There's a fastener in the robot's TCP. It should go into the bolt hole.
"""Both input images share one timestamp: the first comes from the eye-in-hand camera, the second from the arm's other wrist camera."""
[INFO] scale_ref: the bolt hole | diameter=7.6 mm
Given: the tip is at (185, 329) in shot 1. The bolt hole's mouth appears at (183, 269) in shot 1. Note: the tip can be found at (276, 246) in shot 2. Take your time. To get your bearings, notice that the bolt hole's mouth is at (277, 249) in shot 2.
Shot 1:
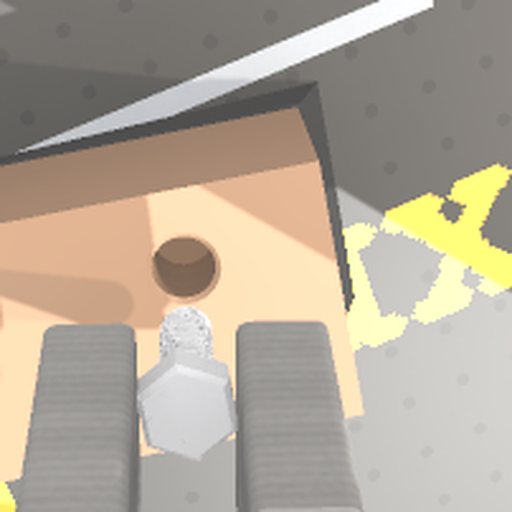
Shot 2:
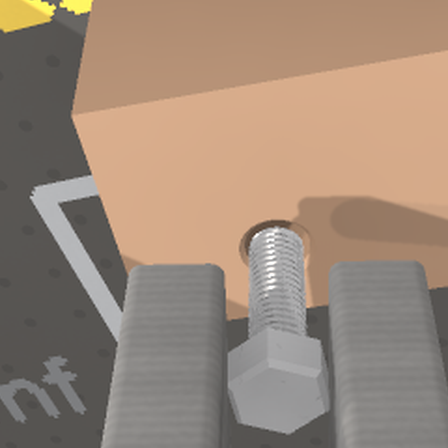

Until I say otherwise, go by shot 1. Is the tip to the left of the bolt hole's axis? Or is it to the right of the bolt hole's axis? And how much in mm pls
0.2 mm right

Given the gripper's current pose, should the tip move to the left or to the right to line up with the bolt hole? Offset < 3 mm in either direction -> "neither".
neither

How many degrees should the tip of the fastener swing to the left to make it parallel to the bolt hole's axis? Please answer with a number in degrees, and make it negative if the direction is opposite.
0

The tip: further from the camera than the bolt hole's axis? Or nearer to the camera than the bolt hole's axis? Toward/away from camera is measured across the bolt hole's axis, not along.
further

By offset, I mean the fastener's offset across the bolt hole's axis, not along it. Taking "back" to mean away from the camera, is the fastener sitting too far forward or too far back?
too far back
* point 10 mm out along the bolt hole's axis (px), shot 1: (184, 298)
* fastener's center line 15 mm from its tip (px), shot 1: (186, 383)
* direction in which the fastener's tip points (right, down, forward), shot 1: [-0.01, -0.31, 0.95]
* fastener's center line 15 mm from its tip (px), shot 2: (277, 343)
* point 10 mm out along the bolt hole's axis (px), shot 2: (278, 308)
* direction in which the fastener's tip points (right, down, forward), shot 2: [-0.02, -0.61, 0.79]
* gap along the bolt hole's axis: 5.8 mm
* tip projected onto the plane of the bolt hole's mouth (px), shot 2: (275, 213)
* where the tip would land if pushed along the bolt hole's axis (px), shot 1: (185, 311)
